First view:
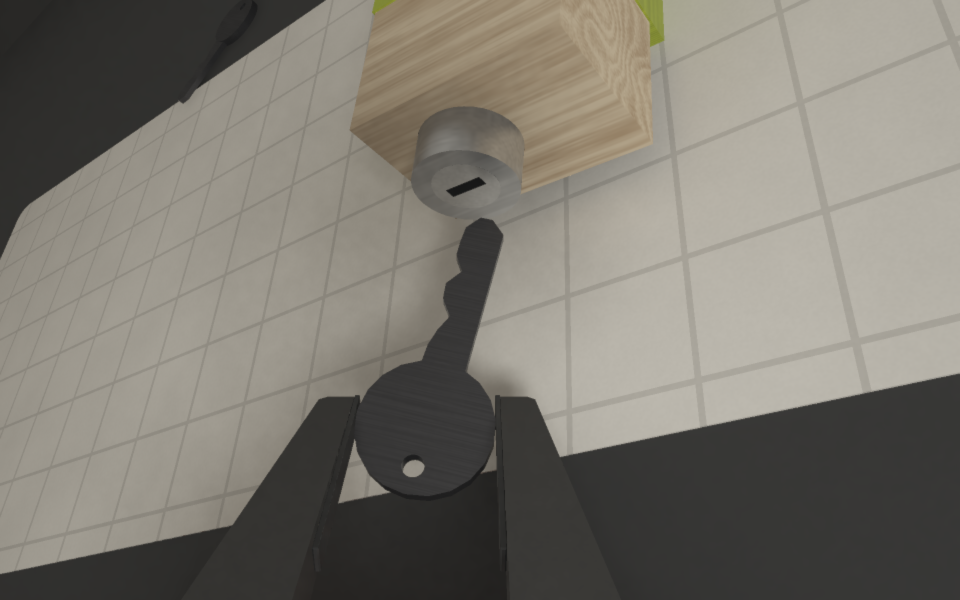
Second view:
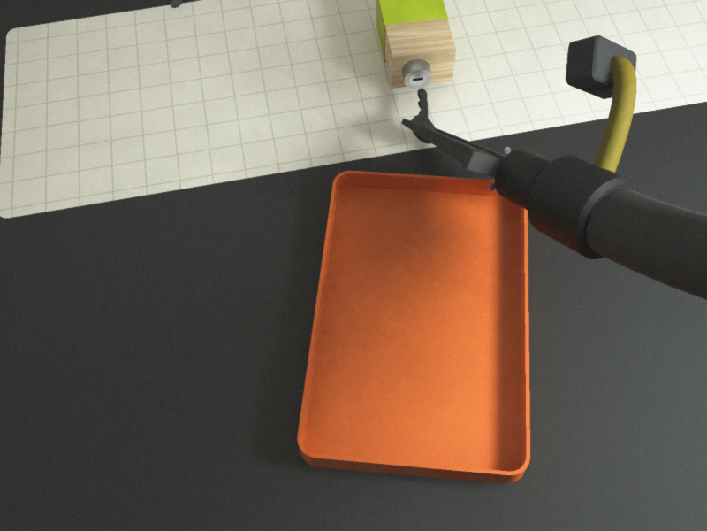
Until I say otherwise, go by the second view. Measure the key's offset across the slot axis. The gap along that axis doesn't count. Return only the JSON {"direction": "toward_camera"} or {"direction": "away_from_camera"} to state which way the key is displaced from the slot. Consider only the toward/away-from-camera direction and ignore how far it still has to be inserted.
{"direction": "away_from_camera"}

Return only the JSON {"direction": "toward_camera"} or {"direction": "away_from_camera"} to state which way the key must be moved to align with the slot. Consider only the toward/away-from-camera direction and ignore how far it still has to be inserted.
{"direction": "toward_camera"}

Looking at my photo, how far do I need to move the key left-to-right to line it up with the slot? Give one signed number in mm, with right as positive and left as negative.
-1 mm

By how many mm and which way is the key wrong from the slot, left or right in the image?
1 mm right

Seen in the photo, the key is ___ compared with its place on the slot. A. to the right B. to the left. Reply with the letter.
A

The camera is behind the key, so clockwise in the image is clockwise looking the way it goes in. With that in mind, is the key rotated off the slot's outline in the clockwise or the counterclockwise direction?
It's rotated off in the clockwise direction.

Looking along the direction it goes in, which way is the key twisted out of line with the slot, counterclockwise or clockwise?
It's twisted 37° clockwise out of line.

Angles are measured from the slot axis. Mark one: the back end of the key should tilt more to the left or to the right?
right

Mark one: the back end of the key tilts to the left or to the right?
left

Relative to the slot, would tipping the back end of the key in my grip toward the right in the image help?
Yes

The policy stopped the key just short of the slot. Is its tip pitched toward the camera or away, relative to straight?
Its tip is pitched away from the camera.
